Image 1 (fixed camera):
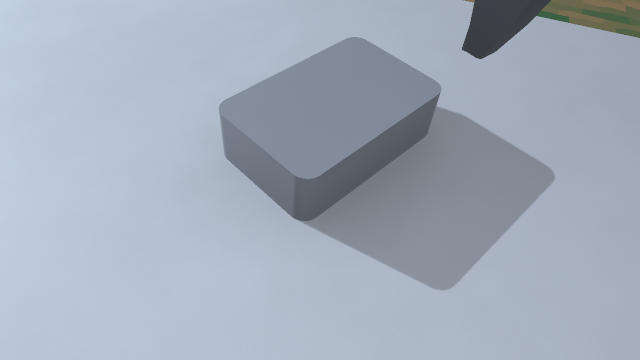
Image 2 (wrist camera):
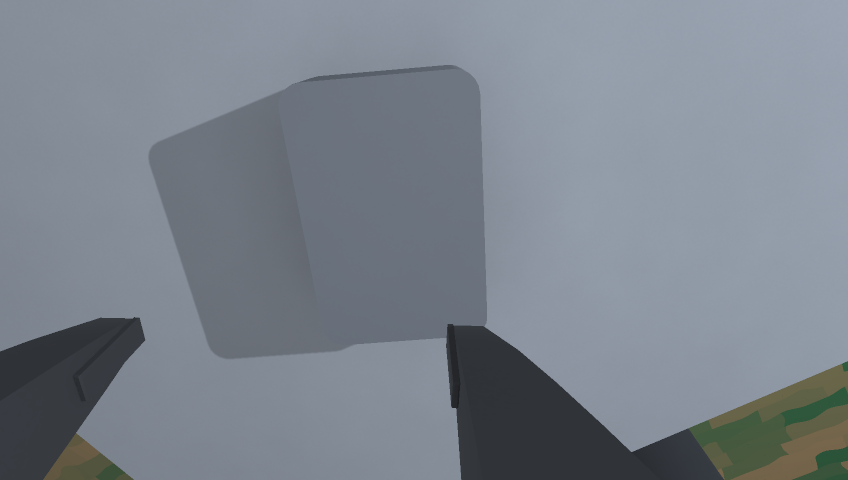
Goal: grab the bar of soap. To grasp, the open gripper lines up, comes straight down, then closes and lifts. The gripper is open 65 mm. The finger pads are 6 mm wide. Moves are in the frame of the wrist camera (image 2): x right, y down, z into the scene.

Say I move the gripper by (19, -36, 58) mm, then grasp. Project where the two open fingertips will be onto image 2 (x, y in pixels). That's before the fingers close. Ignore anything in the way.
(304, 189) and (494, 194)

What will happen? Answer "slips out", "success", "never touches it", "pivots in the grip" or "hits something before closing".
success
